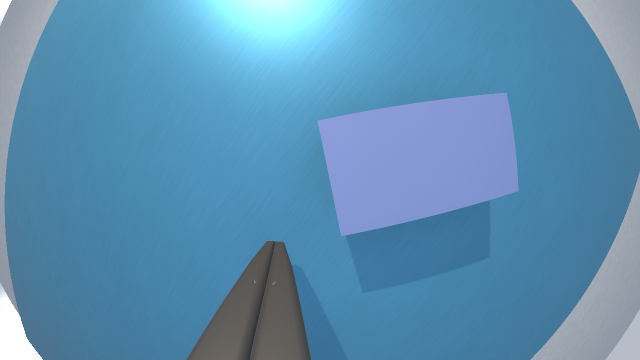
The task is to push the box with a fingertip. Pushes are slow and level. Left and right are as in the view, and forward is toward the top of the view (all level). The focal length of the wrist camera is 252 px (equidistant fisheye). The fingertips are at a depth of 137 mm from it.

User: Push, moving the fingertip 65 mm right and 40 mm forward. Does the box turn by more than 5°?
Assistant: Yes.
